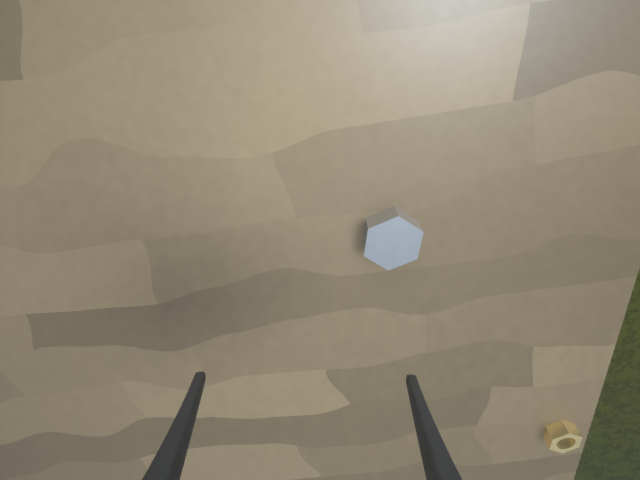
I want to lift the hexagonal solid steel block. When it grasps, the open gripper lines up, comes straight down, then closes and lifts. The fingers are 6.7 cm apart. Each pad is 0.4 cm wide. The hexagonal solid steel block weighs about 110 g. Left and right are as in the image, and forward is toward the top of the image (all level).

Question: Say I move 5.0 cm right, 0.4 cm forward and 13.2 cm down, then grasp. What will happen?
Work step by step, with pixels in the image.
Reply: Open fingertips: [337, 196] and [446, 199]
Their height above the table: 0.3 cm
Way in: clear.
Between the pads: nothing. They close 0.4 cm to the side of it.
Answer: The fingers miss it, and close on air.

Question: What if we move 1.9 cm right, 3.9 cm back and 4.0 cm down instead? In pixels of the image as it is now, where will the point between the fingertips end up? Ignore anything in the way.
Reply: [351, 365]

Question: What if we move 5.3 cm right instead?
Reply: [463, 375]

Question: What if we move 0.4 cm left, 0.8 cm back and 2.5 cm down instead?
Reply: [297, 339]
